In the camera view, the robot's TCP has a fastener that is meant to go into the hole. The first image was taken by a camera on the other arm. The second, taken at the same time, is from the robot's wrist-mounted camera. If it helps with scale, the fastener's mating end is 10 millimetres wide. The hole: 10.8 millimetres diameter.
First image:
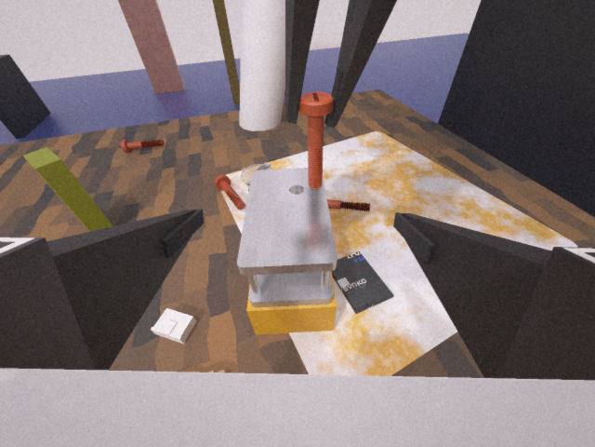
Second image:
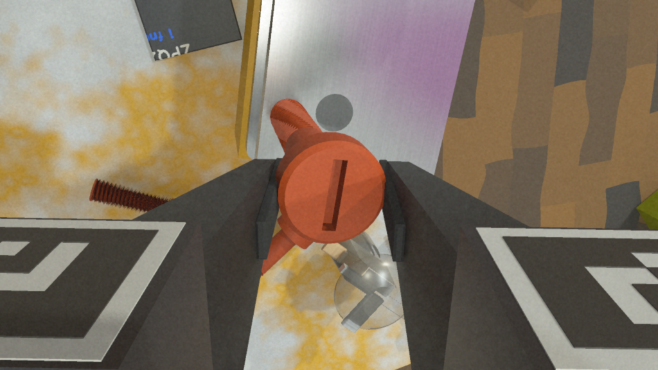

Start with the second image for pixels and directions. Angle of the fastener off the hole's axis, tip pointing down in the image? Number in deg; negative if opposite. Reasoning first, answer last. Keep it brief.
Tip at (287, 115)
50 mm back along its center line: (323, 177)
If it were straight, that would be at (322, 179)
The difference has a component of 1.1 px up in the image
At about 5.05 px/mm, that's 1.1 / 5.05 = 0.2 mm
Its tail end leans asin(0.2 / 50) = 0° that way
Answer: 0
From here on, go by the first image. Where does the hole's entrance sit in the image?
(296, 189)
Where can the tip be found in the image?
(315, 185)
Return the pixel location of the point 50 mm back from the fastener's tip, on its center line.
(315, 114)
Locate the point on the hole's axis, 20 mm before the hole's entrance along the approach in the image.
(295, 165)
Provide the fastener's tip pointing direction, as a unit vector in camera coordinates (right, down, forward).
[0.04, 0.71, 0.70]
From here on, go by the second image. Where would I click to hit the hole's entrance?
(334, 112)
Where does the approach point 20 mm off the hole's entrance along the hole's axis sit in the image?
(351, 131)
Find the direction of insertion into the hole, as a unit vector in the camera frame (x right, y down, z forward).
[-0.20, -0.36, 0.91]
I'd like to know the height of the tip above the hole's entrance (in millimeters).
1.7 mm
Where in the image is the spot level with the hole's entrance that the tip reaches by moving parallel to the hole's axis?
(286, 114)
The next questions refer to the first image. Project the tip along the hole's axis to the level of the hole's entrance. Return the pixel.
(315, 187)
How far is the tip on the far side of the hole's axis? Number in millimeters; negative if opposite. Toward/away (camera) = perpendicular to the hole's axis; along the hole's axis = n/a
2.5
